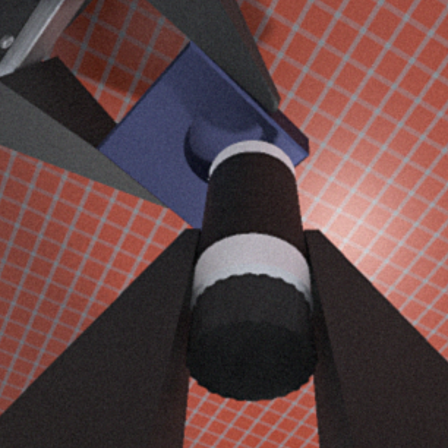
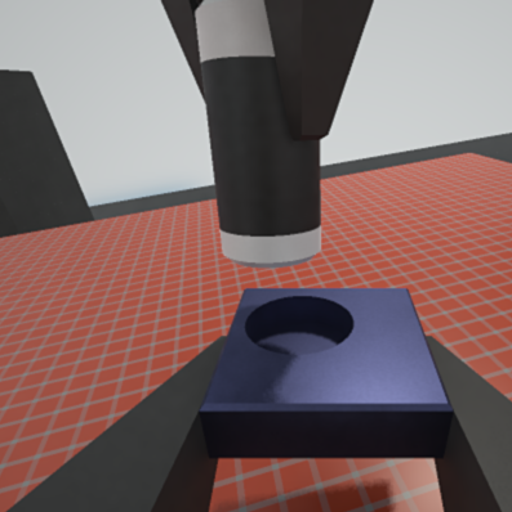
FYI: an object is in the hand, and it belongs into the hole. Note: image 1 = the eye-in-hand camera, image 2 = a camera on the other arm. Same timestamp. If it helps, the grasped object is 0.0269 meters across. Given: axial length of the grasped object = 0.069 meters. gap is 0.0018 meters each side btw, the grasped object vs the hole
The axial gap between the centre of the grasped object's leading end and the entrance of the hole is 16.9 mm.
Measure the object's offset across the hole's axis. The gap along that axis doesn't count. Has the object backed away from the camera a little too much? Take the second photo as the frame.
Yes
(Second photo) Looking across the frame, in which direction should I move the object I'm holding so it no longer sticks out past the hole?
To the right.
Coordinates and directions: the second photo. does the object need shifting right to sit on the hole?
yes
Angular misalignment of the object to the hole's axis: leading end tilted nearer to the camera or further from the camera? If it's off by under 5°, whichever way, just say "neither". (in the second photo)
Nearer
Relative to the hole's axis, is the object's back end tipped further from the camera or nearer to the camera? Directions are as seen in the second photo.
Further
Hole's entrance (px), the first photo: (226, 151)
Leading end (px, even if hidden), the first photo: (252, 175)
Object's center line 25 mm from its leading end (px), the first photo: (252, 224)
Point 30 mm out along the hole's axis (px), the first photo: (211, 193)
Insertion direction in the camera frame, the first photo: [0.10, -0.50, 0.86]
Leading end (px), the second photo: (272, 255)
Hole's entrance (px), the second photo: (299, 321)
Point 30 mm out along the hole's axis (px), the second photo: (295, 218)
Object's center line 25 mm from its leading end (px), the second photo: (266, 159)
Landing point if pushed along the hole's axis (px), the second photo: (276, 307)
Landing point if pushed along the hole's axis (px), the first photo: (256, 153)
